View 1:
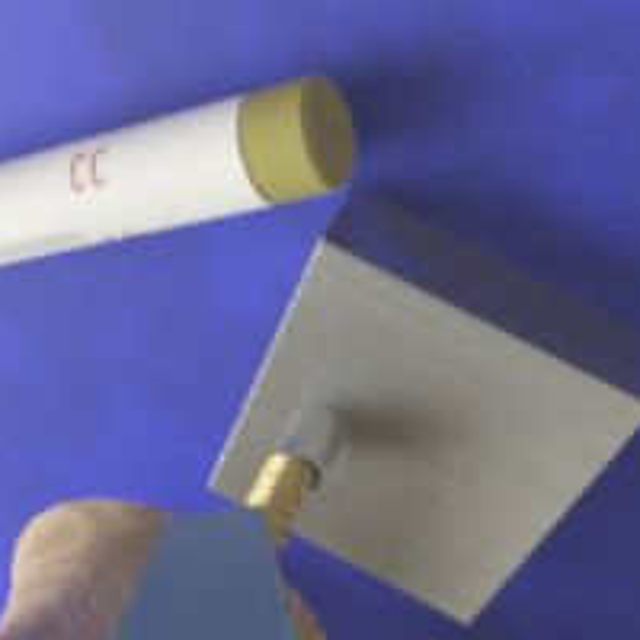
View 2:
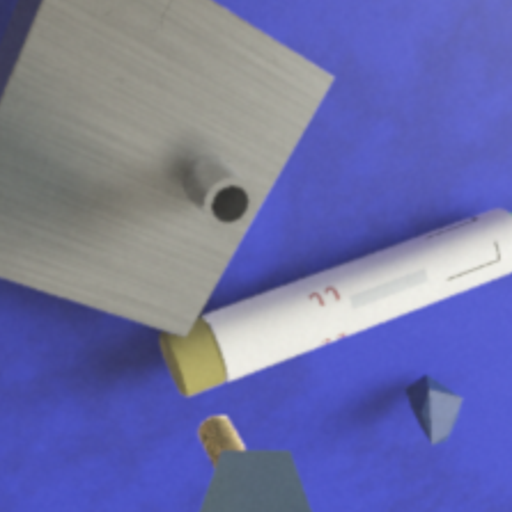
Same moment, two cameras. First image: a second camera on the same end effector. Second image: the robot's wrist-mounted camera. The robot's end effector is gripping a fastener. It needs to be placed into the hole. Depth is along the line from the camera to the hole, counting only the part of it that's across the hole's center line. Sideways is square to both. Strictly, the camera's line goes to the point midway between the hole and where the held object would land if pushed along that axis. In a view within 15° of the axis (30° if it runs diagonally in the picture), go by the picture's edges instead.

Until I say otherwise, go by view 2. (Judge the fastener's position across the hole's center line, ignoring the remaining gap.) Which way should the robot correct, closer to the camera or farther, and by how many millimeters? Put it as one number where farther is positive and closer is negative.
-16.5 mm
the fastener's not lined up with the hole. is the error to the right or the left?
to the left
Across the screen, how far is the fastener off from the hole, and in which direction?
25.0 mm to the left
